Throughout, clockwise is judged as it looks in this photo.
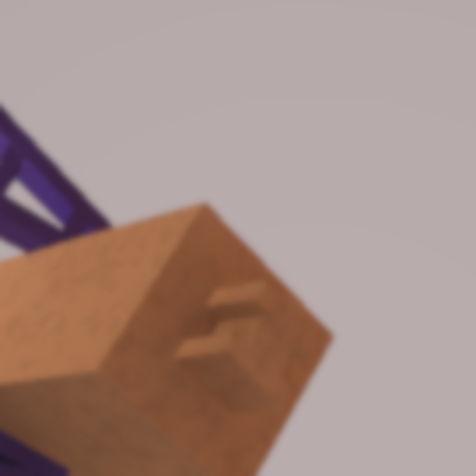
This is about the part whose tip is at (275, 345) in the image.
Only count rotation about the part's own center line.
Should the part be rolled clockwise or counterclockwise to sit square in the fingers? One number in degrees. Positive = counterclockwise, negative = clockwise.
4
